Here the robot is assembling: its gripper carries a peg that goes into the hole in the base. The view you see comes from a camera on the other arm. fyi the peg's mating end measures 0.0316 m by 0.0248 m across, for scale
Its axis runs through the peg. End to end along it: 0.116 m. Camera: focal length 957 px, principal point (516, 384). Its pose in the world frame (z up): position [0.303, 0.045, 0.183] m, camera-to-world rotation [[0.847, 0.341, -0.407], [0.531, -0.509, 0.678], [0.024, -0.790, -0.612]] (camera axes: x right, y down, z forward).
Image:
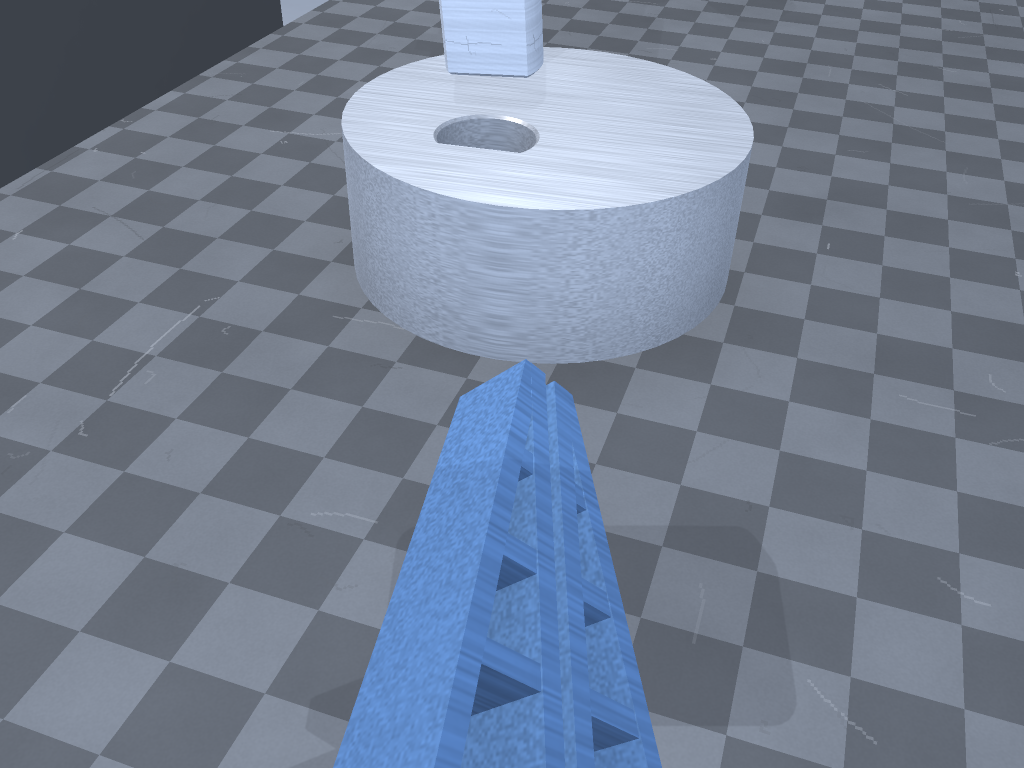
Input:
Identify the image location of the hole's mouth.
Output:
(486, 135)
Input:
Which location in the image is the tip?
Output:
(494, 66)
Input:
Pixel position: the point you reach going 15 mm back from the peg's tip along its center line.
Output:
(491, 19)
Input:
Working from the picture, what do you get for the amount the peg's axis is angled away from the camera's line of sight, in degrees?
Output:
67 degrees
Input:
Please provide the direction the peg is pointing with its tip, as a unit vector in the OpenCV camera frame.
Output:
[0.05, 0.75, 0.66]
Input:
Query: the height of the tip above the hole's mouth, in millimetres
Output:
20.1 mm
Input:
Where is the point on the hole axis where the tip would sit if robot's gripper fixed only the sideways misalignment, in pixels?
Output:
(487, 74)
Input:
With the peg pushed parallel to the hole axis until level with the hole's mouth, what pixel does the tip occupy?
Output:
(494, 125)
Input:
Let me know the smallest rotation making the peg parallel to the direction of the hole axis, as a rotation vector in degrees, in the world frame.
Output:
[-5, 2, 0]
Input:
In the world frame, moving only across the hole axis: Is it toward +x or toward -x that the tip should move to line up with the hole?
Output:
+x
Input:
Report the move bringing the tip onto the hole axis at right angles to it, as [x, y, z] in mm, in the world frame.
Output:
[2.2, -7.9, 0.0]
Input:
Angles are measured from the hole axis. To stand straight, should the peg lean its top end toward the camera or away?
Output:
away
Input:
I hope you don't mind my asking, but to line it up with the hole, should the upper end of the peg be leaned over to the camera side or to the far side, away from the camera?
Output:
Far side
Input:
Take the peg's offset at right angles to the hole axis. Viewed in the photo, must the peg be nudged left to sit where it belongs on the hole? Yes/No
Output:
Yes
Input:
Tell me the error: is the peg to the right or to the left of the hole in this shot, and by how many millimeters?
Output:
To the right, 2.5 millimeters
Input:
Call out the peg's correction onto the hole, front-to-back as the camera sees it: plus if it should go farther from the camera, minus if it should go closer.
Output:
-7.8 mm
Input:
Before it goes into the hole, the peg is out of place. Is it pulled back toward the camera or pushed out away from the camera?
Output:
Pushed out
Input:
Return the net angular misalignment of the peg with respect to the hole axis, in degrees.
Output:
5 degrees
